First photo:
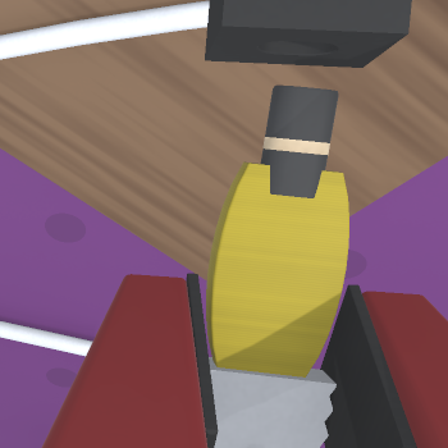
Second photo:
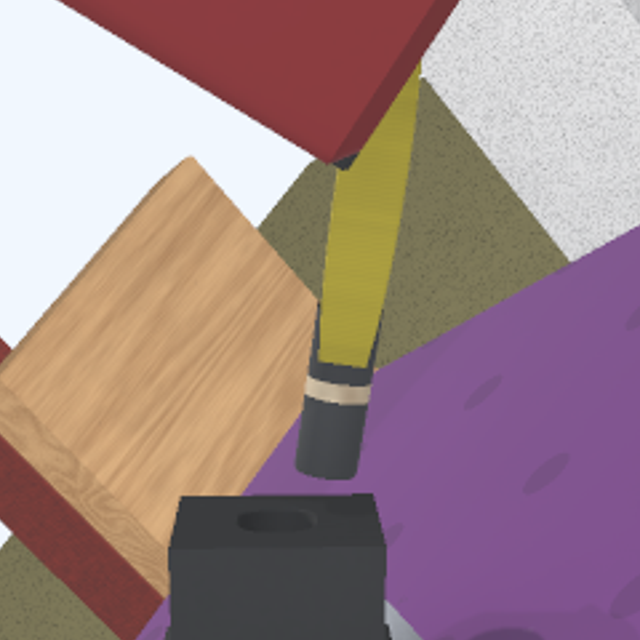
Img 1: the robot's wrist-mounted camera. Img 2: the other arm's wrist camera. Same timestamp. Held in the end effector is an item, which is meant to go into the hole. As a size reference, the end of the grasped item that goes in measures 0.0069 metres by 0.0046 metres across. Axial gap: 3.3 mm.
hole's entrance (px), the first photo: (297, 48)
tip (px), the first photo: (305, 88)
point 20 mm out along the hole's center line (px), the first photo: (279, 243)
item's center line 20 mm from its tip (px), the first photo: (274, 272)
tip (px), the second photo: (325, 468)
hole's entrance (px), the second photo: (276, 519)
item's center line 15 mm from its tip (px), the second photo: (358, 253)
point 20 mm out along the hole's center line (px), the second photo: (275, 227)
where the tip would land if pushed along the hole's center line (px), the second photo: (325, 513)
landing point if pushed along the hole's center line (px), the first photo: (308, 57)

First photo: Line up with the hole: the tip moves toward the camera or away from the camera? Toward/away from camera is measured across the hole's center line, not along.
toward

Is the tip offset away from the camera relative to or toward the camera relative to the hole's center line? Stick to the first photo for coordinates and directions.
away

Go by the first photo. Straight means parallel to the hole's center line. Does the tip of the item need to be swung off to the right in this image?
No.

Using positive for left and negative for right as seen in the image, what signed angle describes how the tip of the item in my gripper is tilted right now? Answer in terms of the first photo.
-4°

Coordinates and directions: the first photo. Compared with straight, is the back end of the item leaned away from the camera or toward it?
Away from the camera

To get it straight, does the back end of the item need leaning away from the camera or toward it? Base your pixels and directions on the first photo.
Toward the camera
